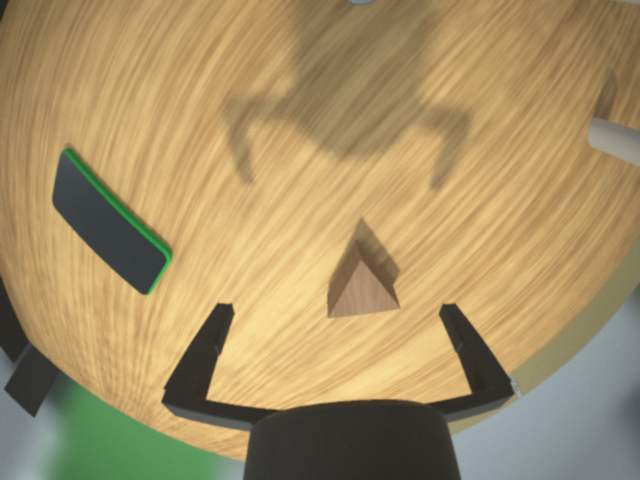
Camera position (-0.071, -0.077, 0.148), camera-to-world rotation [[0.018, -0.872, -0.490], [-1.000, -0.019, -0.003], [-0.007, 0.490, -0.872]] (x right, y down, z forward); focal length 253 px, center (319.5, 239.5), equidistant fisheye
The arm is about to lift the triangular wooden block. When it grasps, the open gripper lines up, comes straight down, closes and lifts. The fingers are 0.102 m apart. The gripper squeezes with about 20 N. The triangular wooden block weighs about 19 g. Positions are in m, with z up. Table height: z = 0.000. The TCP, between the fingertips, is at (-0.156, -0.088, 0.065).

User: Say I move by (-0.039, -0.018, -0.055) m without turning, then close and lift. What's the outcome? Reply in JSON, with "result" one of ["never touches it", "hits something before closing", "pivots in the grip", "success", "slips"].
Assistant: {"result": "success"}

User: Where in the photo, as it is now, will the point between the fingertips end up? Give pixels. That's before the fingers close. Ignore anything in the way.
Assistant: (357, 296)

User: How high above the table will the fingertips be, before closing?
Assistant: 0.011 m
